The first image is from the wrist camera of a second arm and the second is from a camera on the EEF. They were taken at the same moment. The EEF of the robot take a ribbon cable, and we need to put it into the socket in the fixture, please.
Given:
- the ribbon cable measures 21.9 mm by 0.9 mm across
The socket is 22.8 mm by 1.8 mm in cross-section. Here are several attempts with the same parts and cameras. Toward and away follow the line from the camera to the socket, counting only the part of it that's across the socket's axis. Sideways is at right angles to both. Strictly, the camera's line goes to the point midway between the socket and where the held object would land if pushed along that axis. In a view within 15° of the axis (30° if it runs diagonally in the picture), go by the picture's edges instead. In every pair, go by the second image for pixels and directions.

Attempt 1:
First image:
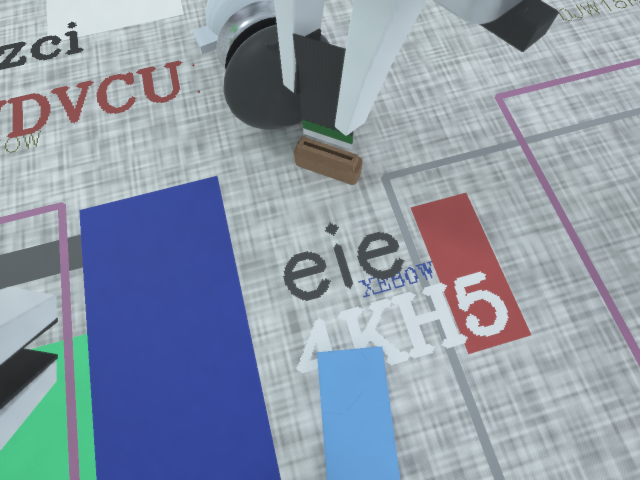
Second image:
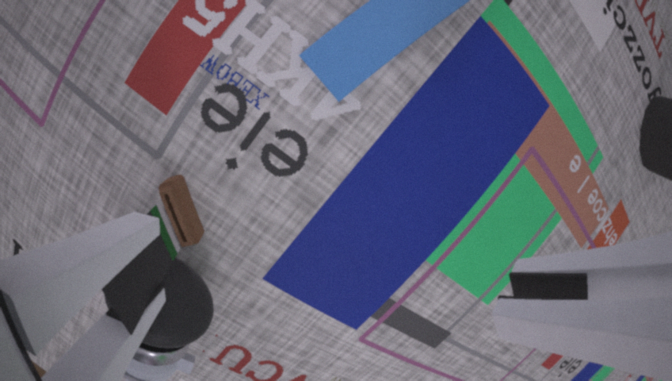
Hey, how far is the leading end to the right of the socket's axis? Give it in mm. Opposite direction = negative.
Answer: -0.2
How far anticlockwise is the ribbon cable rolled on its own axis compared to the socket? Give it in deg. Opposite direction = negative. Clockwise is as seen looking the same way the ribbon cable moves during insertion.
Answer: 0.0
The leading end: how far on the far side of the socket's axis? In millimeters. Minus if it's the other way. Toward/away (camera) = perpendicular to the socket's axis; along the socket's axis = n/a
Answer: 0.4
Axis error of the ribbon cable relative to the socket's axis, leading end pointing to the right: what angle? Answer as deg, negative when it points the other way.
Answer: 0.0
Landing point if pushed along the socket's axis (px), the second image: x=174, y=219
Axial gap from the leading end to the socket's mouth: 6.6 mm

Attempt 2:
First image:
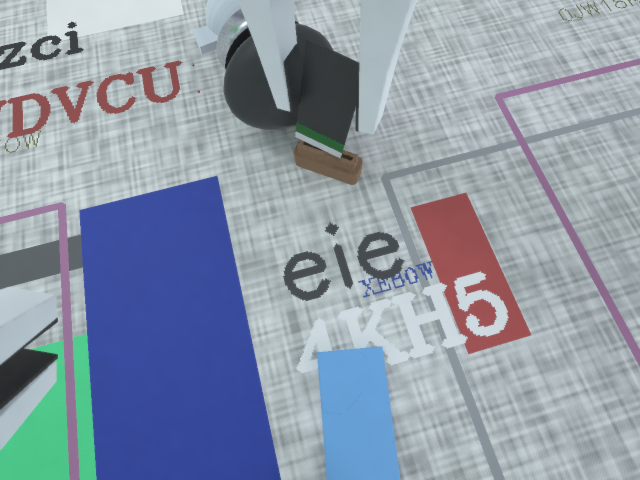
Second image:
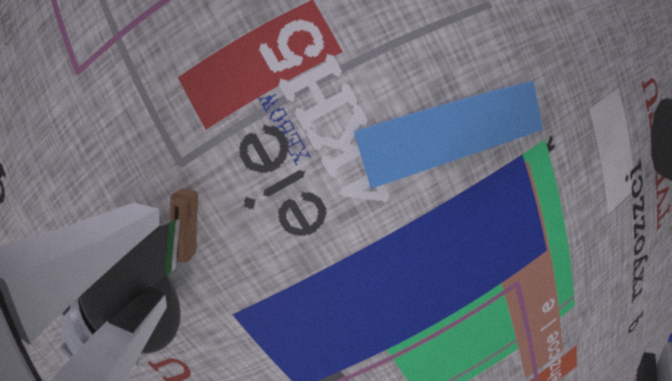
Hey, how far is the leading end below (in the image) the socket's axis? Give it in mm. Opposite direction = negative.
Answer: 3.3
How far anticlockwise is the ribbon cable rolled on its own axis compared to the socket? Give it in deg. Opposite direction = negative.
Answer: -3.1
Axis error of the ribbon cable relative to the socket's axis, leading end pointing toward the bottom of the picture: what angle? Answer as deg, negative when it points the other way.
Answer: 8.3
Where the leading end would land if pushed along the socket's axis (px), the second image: x=178, y=242
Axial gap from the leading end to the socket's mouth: 1.8 mm

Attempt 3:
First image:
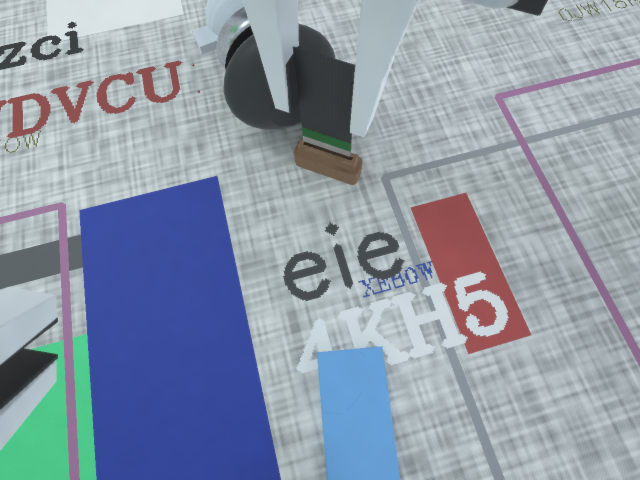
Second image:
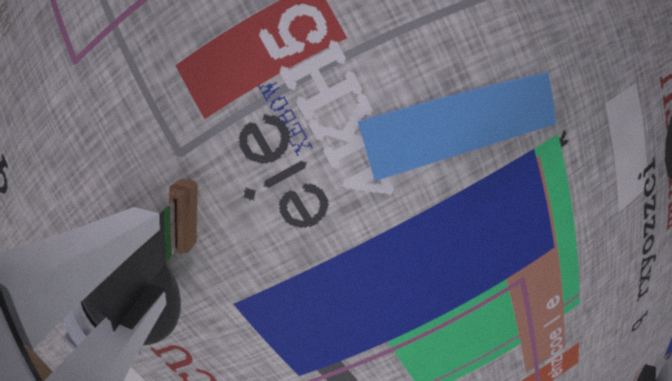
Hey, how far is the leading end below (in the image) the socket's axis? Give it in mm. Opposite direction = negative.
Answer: 0.2
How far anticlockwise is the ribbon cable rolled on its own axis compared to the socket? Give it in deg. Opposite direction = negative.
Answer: 0.0
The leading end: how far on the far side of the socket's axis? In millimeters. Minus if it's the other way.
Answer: 0.3
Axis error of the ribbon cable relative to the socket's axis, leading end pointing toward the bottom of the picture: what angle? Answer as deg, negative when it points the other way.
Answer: 0.1
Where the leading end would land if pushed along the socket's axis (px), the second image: x=175, y=225
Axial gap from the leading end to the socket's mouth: 1.5 mm

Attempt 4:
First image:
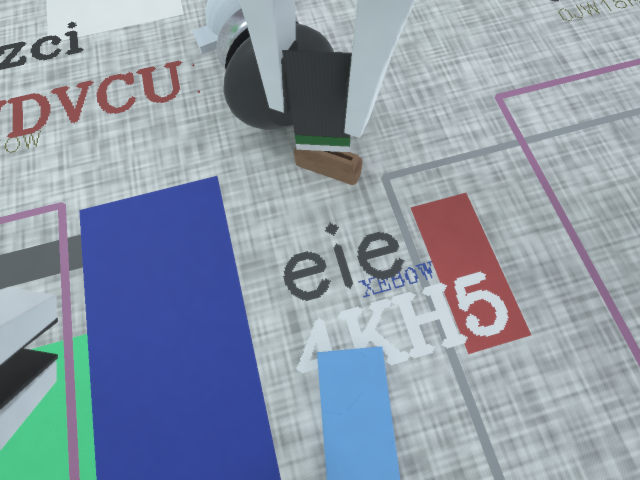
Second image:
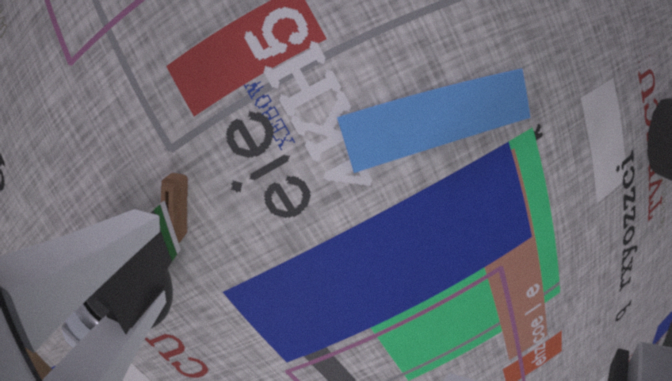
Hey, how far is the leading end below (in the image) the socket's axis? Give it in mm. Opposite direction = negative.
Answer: 4.3
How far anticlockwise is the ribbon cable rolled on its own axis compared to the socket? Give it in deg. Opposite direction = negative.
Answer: 18.1
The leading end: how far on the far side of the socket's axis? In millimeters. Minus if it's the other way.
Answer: -4.3
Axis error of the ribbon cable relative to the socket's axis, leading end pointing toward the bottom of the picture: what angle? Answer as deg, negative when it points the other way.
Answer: 0.0
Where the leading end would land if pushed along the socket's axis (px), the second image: x=179, y=217
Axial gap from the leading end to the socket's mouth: 9.4 mm
